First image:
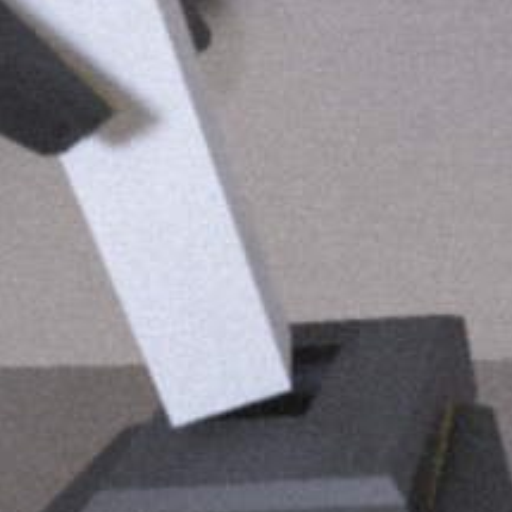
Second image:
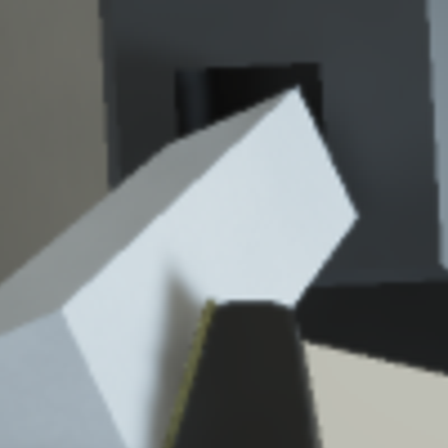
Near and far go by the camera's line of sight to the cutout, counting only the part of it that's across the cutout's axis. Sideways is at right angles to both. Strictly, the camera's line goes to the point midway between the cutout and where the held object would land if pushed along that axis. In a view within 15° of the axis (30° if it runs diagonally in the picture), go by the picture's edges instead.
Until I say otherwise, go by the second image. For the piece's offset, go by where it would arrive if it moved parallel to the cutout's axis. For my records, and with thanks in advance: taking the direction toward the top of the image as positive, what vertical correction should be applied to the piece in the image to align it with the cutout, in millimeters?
+3 mm

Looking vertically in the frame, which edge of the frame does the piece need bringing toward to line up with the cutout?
The top edge

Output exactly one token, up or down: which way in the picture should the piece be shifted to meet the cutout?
up

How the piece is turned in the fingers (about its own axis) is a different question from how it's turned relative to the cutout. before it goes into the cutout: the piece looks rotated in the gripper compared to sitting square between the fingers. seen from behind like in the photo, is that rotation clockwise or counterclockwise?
counterclockwise

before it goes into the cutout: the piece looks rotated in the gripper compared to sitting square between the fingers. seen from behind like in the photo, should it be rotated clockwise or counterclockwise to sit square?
clockwise

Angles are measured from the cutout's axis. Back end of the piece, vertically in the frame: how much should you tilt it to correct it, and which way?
3°, up

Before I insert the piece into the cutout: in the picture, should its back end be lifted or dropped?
Lifted

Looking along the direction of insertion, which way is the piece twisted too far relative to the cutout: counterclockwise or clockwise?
counterclockwise

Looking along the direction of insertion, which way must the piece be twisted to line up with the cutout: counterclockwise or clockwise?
clockwise

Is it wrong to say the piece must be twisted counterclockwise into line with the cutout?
Yes

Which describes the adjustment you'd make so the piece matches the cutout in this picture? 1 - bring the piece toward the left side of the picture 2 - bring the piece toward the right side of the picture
1

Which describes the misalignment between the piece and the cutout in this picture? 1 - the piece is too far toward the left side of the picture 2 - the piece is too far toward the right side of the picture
2
